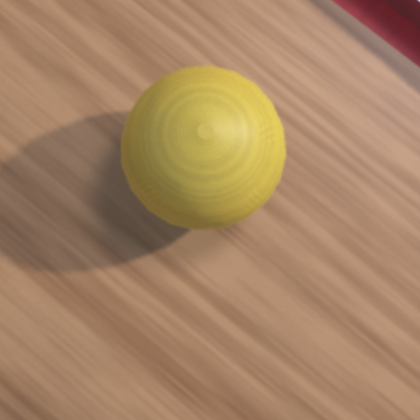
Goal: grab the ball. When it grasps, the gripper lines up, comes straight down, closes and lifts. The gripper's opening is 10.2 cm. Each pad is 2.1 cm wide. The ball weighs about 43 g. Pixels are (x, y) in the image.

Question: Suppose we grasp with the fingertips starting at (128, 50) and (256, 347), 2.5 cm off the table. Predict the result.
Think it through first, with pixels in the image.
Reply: Way in: clear.
The fingers overlap it by 2.7 cm from their tips.
Width at the pads: 5.0 cm
Once gripped, the pads press on it head-on.
Weight: about 43 g
Center of mass: (203, 148), 0.9 cm horizontally from the middle of where it's gripped
The pads can hold that.
Answer: It's held firmly, and lifts cleanly.
